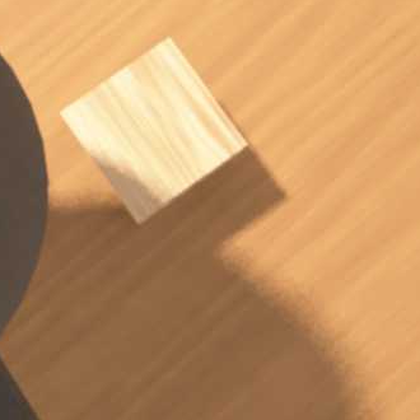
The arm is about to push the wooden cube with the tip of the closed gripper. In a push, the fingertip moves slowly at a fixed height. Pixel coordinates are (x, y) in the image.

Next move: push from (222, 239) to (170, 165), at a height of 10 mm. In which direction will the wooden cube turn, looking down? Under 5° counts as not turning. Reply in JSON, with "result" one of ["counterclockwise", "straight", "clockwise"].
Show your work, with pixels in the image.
In the image, it goes mostly up.
The center of mass is at (153, 138).
The push's line passes through the center of mass.
Pushing up, through the center of mass, slides it with almost no turn.
Answer: {"result": "straight"}
